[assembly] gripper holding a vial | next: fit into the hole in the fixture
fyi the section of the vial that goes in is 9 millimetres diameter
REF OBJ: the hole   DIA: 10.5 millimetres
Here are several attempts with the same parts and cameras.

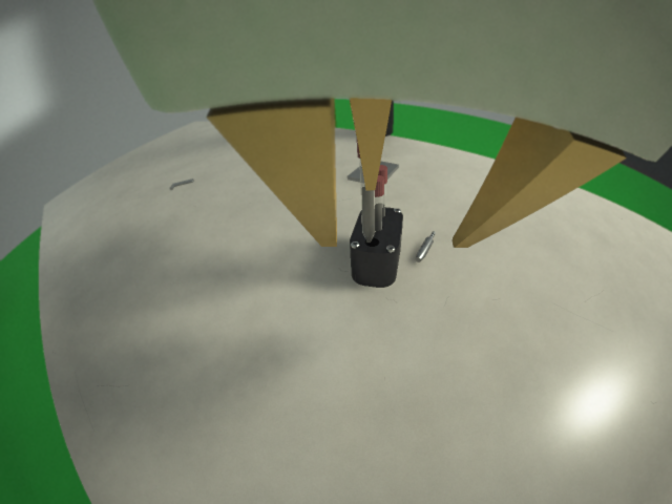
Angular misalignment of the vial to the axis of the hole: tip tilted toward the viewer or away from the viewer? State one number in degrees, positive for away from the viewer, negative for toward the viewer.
-5
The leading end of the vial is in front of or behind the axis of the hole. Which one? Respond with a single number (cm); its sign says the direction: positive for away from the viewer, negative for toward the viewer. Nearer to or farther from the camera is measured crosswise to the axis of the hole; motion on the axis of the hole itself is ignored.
-0.03
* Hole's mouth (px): [372, 242]
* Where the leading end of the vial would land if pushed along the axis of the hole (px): [368, 242]

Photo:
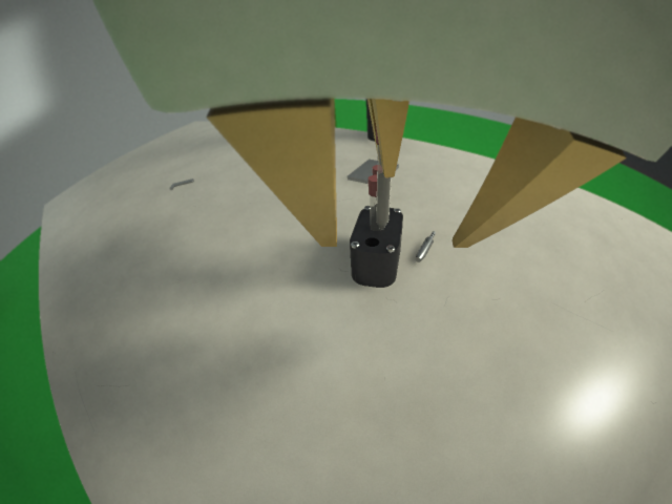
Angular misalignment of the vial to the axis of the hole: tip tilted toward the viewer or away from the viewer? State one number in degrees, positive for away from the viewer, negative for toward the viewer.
0
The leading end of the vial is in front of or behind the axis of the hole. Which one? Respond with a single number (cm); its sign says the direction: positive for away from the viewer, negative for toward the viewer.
0.11
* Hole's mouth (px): [372, 242]
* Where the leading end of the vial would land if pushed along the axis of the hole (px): [381, 241]

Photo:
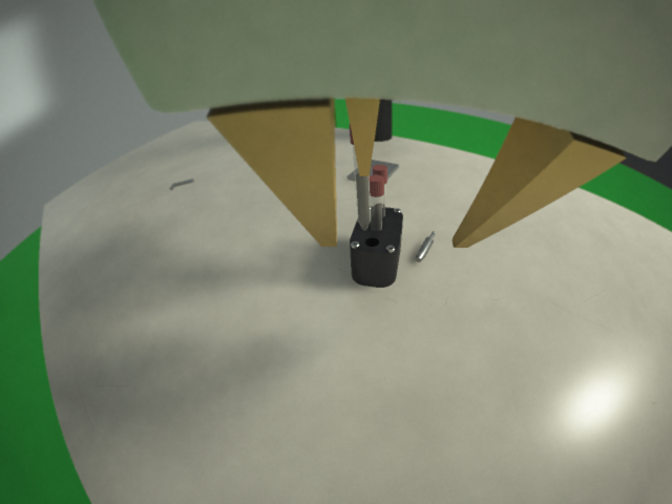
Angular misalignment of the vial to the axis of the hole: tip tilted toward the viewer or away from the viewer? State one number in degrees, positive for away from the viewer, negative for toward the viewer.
-2
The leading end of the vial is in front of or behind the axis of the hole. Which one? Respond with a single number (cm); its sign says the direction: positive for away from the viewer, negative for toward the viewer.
0.11
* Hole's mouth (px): [372, 242]
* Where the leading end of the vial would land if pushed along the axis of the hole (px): [364, 241]

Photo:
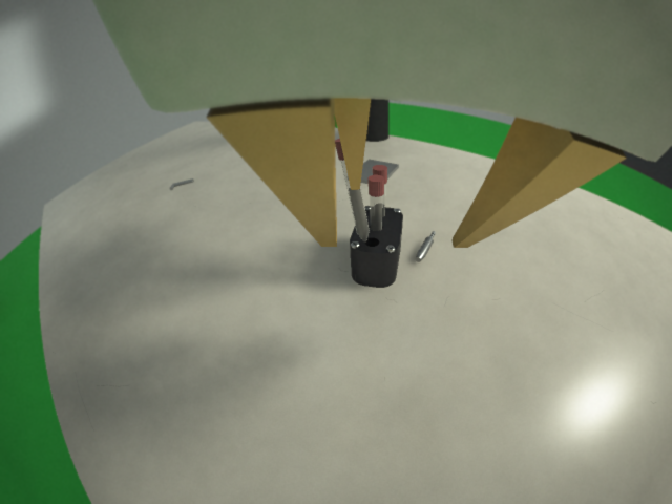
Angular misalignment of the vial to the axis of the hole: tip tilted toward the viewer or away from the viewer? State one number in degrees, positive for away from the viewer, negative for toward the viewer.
-5
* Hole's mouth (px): [372, 242]
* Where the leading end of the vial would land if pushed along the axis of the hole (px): [364, 242]

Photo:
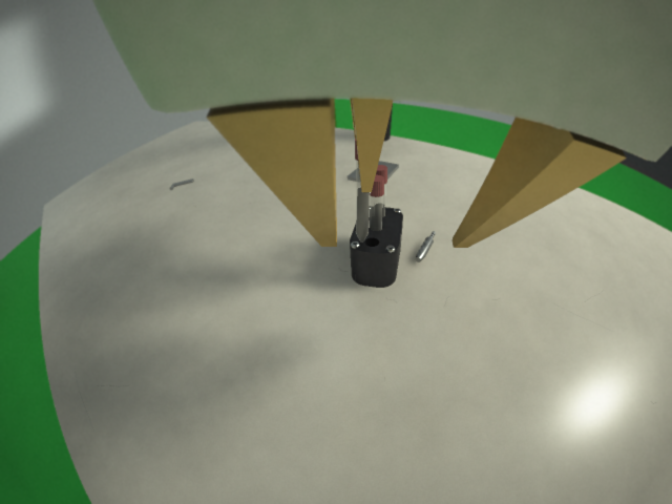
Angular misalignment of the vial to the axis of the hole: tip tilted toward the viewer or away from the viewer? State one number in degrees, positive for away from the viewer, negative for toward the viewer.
-1
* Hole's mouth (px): [372, 242]
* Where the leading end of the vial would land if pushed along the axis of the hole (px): [361, 242]

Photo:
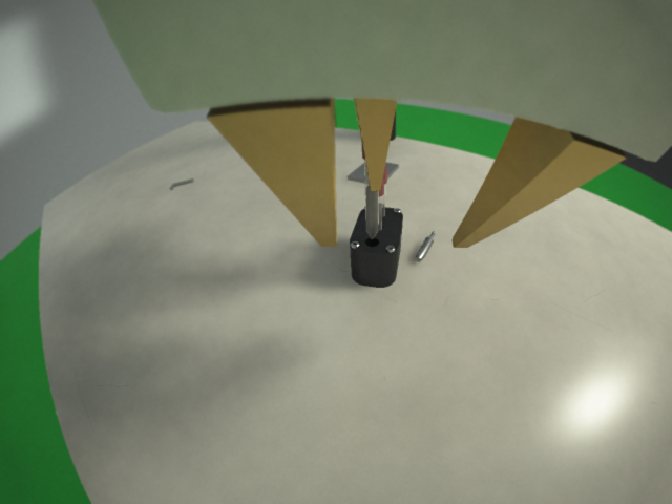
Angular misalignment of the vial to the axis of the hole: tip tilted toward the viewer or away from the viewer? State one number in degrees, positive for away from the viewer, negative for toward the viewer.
1
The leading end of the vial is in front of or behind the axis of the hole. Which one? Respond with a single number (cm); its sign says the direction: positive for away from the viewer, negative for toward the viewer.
0.17
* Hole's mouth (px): [372, 242]
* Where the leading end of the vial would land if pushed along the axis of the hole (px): [372, 240]

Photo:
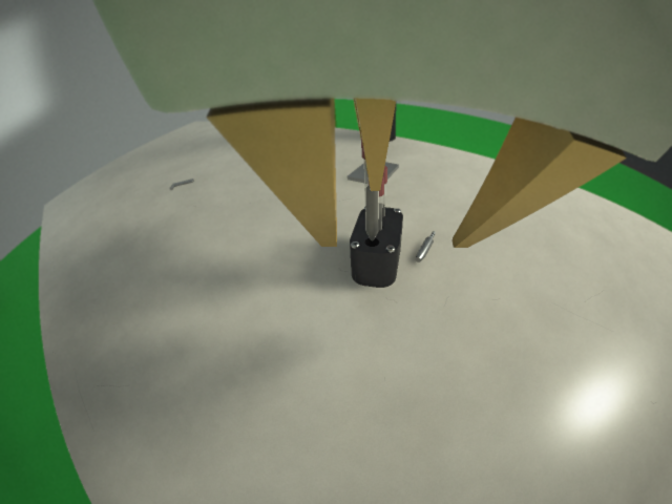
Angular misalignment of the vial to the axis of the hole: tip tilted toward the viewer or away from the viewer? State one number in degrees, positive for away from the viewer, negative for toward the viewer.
0
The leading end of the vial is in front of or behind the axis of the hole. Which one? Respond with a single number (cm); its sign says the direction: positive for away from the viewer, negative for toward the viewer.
0.00
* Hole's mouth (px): [372, 242]
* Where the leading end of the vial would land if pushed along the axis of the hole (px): [372, 242]
